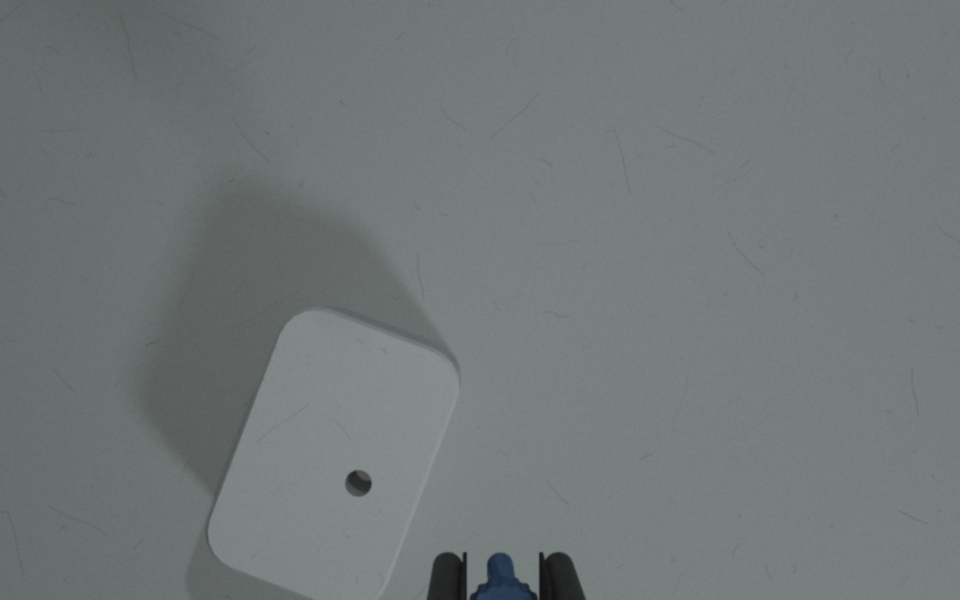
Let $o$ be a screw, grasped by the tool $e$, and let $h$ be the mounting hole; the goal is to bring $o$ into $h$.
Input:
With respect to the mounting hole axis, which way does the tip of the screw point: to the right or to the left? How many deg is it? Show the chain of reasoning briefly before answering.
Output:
Tip at (500, 564)
20 mm back along its center line: (502, 595)
If it were straight, that would be at (502, 595)
The difference has a component of 0.0 px to the left
At about 4.99 px/mm, that's 0.0 / 4.99 = 0.0 mm
Its back end leans asin(0.0 / 20) = 0° that way
Answer: 0°
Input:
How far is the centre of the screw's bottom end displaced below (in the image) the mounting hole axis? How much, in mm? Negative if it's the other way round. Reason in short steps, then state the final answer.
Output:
Tip at (500, 564), mounting hole at (358, 483)
Gap along the axis ≈ 40.6 mm
Pushed straight in, it lands at (496, 518)
Its miss has a component of 35.4 px toward the bottom of the picture
Scale that way ≈ 3.69 px/mm
Offset = 35.4 / 3.69 = 9.6 mm
Answer: 9.6
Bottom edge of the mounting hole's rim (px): (358, 496)
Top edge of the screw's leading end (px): (500, 551)
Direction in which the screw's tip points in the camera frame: [0.00, 0.00, 1.00]
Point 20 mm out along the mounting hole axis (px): (347, 500)
